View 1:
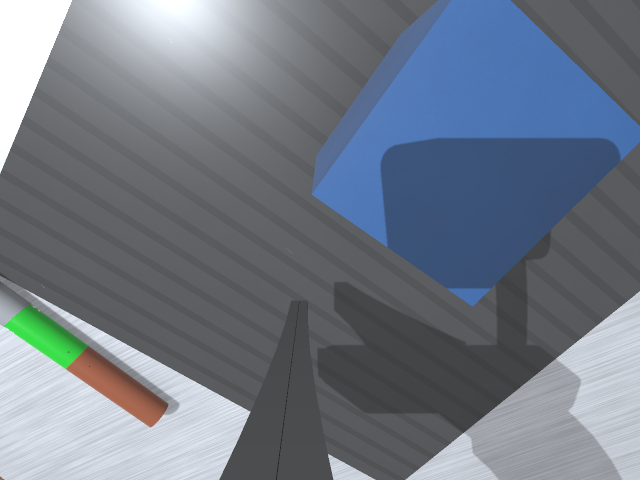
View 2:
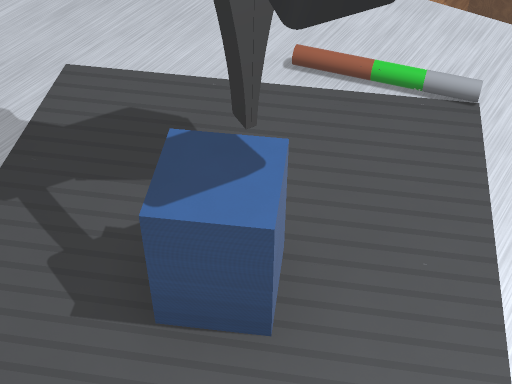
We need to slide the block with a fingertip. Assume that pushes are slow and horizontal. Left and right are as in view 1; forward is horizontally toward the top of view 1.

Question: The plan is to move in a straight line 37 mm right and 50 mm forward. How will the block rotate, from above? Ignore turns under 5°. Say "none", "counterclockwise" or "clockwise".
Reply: none

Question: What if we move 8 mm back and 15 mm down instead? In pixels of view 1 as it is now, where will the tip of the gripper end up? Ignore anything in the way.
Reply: [302, 312]

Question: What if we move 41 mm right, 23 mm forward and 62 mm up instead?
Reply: [452, 382]
